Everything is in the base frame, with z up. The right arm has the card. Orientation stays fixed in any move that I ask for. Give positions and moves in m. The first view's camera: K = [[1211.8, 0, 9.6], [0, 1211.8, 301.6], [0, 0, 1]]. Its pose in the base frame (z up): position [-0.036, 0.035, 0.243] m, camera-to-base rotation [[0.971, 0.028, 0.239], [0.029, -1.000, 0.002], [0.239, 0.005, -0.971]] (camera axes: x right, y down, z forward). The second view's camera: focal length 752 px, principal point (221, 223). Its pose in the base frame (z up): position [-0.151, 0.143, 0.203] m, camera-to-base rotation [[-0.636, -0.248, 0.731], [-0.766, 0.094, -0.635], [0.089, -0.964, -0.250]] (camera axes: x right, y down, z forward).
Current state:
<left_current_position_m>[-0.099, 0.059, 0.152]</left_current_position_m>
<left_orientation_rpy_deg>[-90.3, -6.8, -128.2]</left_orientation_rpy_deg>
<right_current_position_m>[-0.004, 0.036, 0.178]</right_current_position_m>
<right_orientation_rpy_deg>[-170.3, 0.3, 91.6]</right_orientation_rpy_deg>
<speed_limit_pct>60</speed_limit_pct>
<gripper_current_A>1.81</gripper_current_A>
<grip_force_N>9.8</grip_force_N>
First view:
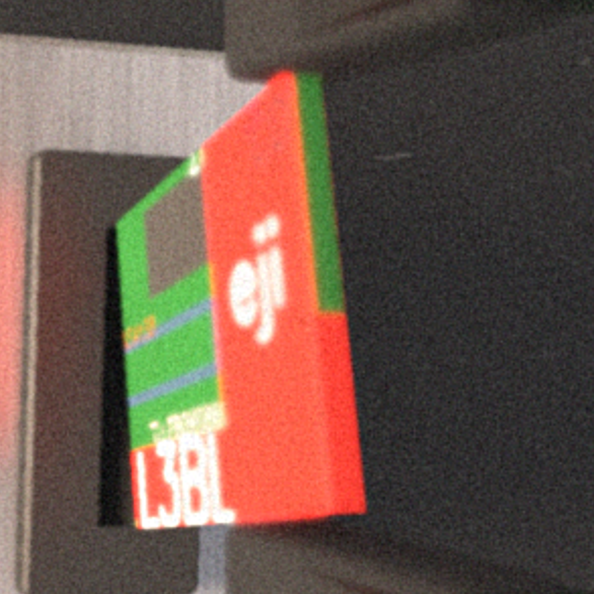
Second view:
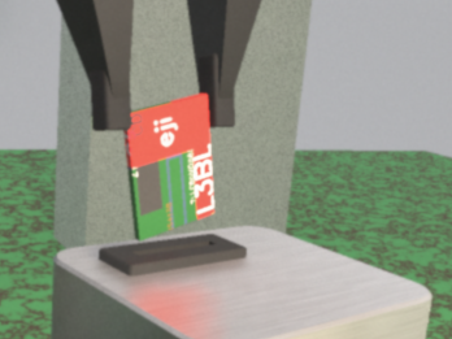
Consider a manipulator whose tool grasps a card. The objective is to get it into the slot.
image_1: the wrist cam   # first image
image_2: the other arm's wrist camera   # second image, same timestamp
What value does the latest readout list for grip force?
9.8 N
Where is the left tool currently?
[-0.099, 0.059, 0.152]
